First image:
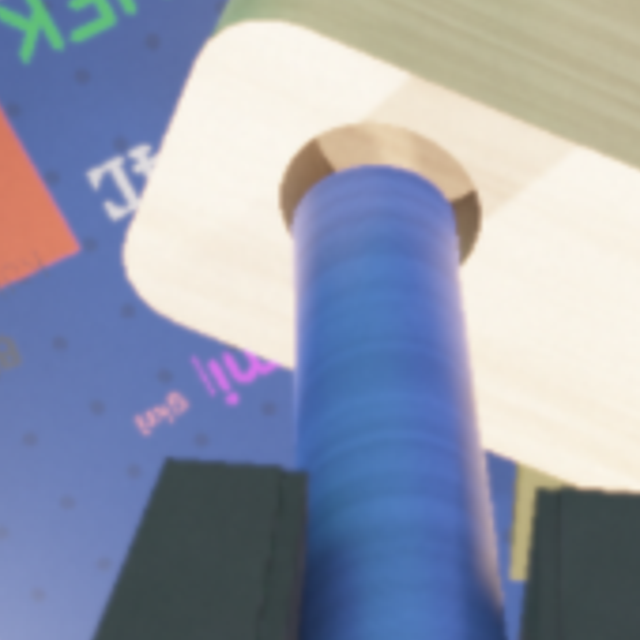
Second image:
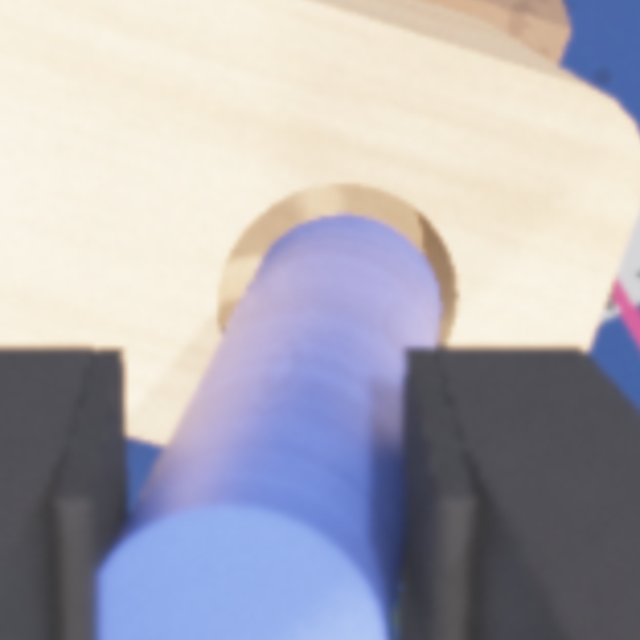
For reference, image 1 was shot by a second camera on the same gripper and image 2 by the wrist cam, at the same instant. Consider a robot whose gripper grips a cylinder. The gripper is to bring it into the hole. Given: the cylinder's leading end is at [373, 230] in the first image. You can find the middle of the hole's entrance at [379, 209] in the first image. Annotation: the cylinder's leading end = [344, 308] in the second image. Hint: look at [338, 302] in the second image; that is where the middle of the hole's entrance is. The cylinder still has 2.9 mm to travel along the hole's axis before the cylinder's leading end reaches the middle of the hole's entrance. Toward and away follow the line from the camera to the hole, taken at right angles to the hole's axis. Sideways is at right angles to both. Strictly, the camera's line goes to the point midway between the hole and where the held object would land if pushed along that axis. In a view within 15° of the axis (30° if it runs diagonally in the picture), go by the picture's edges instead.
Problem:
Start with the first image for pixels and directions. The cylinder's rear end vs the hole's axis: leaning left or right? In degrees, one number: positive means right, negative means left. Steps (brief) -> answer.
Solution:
Tip at [373, 230]
30 mm back along its center line: [389, 458]
If it were straight, that would be at [300, 449]
The difference has a component of 87.1 px right
At about 12.74 px/mm, that's 87.1 / 12.74 = 6.8 mm
Its rear end leans asin(6.8 / 30) = 13° that way, so its tip points left
Answer: 13
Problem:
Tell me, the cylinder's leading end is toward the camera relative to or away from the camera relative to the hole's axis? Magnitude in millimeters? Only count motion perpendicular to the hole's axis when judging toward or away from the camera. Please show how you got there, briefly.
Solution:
The first image: tip at [373, 230], hole at [379, 209]
The second image: tip at [344, 308], hole at [338, 302]
Let g be the gap along the axis, d the offset away from the first image's camera, and s the offset to the right in the first image
s ≈ 0.1 mm
In the first image it looks 2.0 mm out along the axis: 0.59 g + 0.8 d = 2.0
In the second image it looks 0.6 mm out along the axis: 0.3 g - 0.71 d - 0.64 s = 0.6
Solving: g = 3.0 mm, d = 0.3 mm
Answer: 0.3 mm away
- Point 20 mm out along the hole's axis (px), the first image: [335, 344]
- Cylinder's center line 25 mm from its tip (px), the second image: [313, 401]
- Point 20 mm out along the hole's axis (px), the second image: [381, 375]
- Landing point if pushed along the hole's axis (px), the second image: [338, 298]
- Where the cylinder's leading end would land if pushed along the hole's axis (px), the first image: [379, 212]
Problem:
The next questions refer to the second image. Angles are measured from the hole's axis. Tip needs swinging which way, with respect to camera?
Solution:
Toward the camera.
